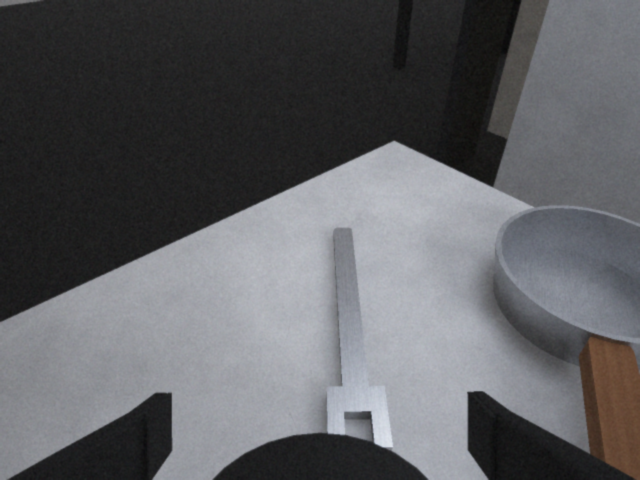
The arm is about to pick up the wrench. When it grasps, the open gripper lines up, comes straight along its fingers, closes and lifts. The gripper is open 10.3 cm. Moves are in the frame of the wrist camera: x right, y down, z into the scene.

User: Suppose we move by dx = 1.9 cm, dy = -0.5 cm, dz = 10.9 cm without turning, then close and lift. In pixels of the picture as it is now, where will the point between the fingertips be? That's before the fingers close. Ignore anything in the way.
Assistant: (351, 337)

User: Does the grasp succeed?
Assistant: Yes.

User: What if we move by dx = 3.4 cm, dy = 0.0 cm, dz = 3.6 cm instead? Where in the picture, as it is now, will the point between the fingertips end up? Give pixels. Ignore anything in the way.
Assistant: (399, 386)

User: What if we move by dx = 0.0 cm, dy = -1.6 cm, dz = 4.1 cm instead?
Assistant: (319, 346)

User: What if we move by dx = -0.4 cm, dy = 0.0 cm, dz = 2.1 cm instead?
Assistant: (308, 398)

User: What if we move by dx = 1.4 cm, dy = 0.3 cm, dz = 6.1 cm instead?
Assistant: (347, 377)

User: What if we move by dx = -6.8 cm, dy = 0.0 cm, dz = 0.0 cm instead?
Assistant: (126, 421)

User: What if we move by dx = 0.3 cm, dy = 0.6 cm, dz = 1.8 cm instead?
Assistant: (327, 417)
